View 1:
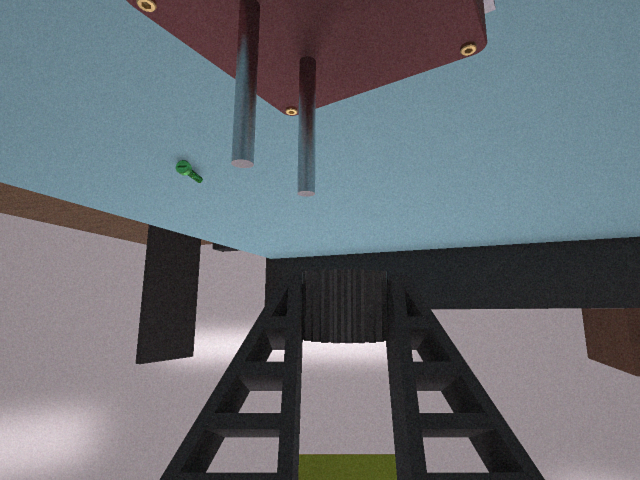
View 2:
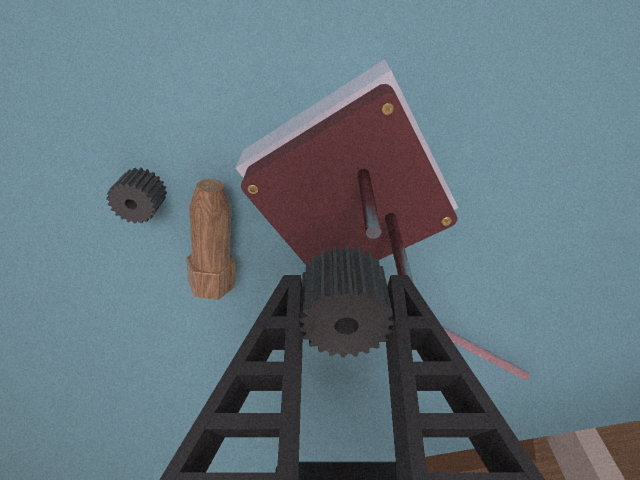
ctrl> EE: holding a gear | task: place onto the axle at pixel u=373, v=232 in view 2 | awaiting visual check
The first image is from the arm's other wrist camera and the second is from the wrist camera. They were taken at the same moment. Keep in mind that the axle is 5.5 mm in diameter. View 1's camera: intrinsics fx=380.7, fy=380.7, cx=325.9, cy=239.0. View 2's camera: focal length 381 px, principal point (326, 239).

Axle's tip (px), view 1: (306, 193)
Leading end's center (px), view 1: (344, 272)
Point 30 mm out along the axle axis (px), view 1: (305, 292)
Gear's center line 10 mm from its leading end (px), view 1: (344, 307)
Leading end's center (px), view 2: (343, 279)
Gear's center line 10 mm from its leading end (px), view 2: (345, 302)
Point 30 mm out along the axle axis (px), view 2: (383, 291)
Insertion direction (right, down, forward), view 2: [0.00, -0.59, 0.81]
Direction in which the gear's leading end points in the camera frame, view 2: [0.00, -0.56, 0.83]
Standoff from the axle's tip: 24.4 mm
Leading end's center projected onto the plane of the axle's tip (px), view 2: (341, 233)
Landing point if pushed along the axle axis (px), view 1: (343, 193)
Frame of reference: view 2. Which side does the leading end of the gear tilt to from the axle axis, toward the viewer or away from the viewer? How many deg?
2° away
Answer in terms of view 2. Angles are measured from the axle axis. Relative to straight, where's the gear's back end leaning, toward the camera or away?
It's leaning toward the camera.
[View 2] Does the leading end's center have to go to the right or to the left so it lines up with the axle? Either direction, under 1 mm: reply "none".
Right
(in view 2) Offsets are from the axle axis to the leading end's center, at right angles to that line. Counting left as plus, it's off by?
11.4 mm
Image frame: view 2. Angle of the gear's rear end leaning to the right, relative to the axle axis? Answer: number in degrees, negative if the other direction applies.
0
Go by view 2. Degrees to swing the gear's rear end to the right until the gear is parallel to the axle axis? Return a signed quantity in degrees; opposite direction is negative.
0
